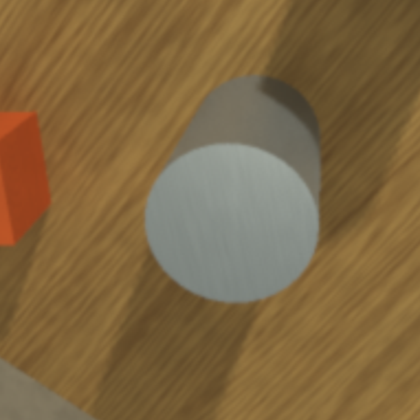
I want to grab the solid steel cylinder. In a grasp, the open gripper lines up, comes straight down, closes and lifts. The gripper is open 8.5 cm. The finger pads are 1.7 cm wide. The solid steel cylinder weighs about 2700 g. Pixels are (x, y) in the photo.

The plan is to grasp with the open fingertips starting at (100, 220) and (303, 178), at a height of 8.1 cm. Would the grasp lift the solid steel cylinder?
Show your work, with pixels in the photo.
Way in: a finger hits the solid steel cylinder at (300, 181).
Answer: No.
